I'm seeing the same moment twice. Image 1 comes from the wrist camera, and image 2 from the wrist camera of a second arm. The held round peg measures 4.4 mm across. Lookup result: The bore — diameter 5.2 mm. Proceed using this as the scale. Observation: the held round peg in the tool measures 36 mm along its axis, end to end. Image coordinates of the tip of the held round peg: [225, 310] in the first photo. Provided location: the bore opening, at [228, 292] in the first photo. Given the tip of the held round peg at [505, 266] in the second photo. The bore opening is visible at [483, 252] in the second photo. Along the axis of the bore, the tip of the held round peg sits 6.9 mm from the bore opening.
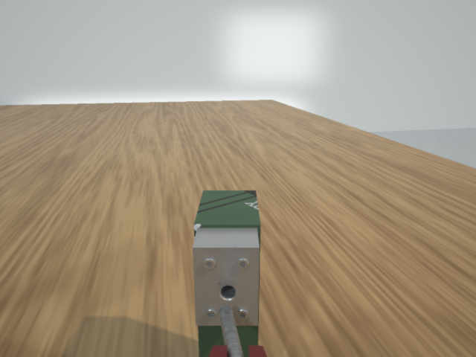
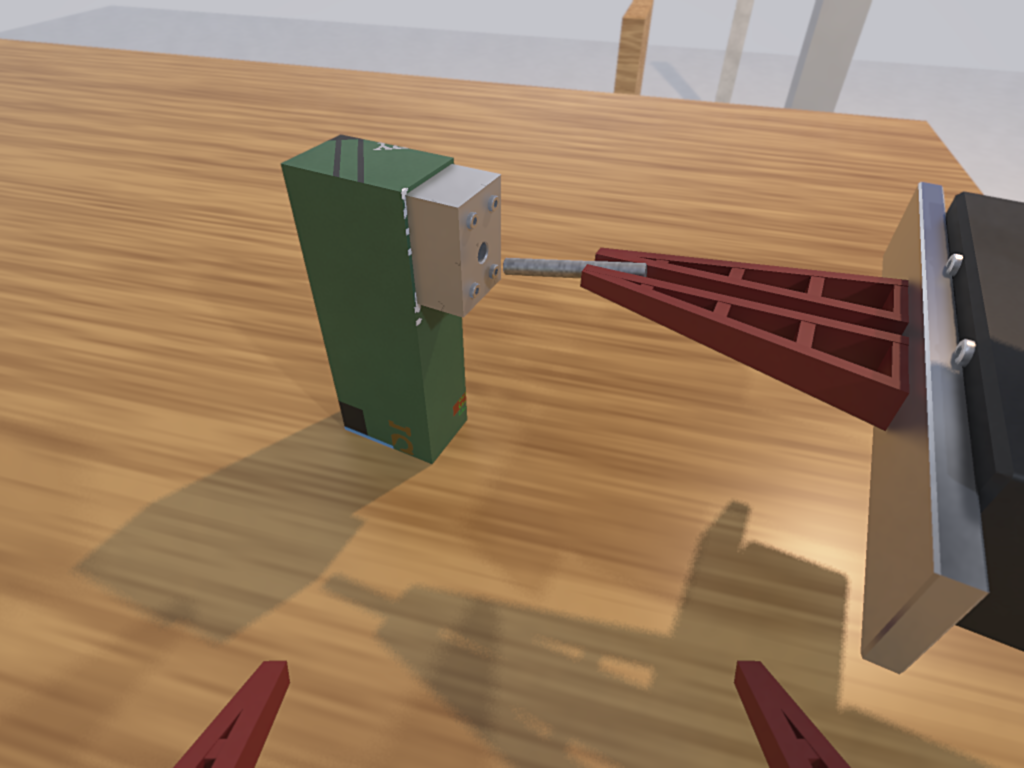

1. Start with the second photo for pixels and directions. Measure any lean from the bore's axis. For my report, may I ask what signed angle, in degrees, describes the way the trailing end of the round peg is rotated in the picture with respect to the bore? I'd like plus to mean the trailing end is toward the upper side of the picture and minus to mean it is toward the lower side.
+11°
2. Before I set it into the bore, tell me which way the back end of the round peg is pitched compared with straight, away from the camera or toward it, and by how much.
Away from the camera by 3°
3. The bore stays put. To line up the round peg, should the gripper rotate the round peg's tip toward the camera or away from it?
Rotate the tip 3° away from the camera.
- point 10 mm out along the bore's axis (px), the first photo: [227, 312]
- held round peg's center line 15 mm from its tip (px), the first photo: [231, 338]
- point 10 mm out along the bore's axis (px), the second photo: [517, 261]
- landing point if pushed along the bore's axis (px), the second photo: [481, 260]
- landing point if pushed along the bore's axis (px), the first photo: [225, 297]
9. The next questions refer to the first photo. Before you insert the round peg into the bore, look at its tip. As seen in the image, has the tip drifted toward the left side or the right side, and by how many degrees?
The left side, 8 degrees
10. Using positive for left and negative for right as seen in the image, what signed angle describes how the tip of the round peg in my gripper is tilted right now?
8°
